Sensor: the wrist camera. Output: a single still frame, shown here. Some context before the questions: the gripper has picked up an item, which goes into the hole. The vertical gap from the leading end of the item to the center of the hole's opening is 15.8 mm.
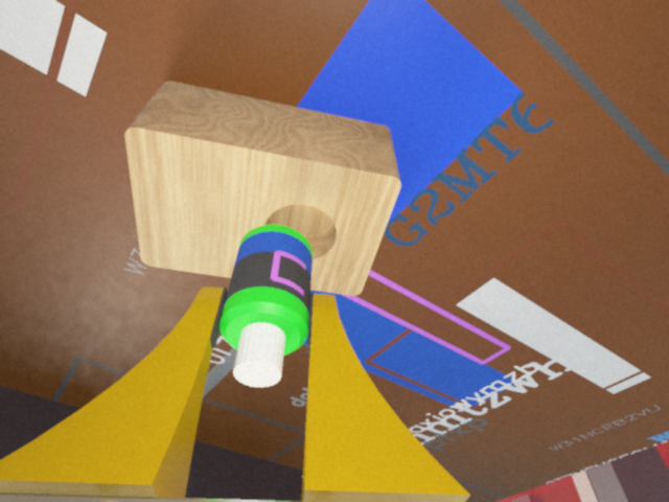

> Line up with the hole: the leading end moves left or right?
right
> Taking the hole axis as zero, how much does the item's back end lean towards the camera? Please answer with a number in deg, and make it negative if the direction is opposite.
0.0
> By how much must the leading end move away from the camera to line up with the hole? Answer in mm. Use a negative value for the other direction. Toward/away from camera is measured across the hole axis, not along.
5.1
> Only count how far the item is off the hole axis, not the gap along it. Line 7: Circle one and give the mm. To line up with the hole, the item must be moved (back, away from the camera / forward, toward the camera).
Back, away from the camera, 5.1 mm
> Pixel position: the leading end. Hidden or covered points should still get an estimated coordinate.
(276, 249)
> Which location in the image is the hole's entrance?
(300, 234)
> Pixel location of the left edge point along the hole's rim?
(264, 229)
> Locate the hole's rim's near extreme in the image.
(304, 204)
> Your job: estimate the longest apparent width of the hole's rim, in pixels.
73 px
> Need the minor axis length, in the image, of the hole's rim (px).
56 px
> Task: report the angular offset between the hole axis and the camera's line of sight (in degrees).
39.7°
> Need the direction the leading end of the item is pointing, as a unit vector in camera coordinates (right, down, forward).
[0.00, -0.68, 0.73]
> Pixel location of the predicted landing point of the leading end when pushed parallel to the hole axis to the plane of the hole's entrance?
(281, 220)
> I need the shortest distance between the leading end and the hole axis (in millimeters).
9.3 mm
